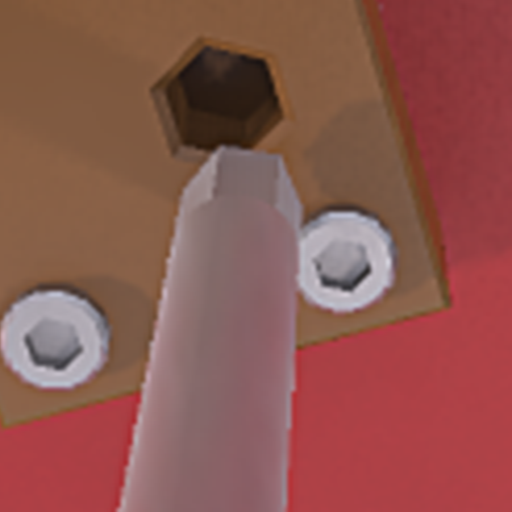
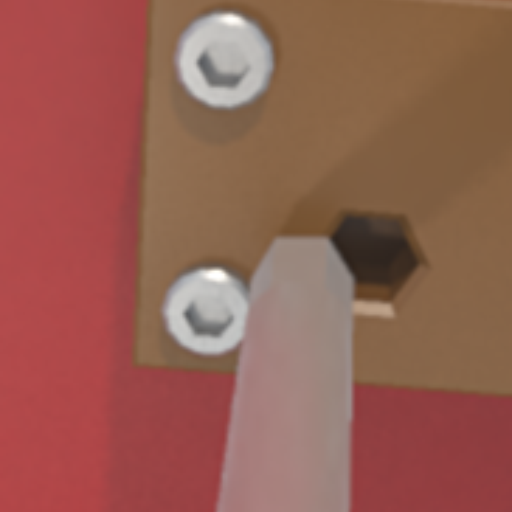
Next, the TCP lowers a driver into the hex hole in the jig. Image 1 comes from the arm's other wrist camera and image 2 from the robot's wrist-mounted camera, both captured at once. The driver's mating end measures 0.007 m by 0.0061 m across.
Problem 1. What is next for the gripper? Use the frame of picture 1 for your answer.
Twist the driver 5° clockwise, as seen from its tail end. Shift the driver 1.8 mm left and 4.2 mm to the near side. Then push it straight in.
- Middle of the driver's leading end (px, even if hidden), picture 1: [243, 197]
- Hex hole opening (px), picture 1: [223, 106]
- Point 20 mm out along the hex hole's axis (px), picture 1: [208, 218]
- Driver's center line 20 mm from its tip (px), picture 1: [227, 322]
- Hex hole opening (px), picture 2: [368, 263]
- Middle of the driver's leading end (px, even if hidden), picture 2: [302, 276]
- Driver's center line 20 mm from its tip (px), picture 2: [293, 395]
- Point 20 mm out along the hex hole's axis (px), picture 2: [366, 378]
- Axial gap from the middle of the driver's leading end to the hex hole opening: 3.8 mm
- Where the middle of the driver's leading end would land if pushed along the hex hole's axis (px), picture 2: [304, 257]
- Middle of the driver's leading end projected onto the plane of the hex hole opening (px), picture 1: [245, 176]

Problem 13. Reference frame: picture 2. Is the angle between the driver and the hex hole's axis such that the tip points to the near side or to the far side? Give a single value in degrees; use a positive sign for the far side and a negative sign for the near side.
0

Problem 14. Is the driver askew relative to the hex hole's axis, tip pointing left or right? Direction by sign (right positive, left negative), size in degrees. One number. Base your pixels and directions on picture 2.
0
